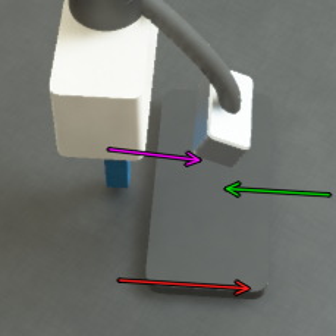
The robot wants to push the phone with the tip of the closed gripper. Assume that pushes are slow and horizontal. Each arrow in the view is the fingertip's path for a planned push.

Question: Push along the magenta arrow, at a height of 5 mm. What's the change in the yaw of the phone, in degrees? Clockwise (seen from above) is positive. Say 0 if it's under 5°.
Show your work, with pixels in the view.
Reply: The push goes from [109, 149] to [198, 160].
In the view, it goes mostly right.
The center of mass is at [212, 188].
The push's line passes above the center of mass.
Pushing right, above the center of mass, turns it clockwise.
Answer: 16
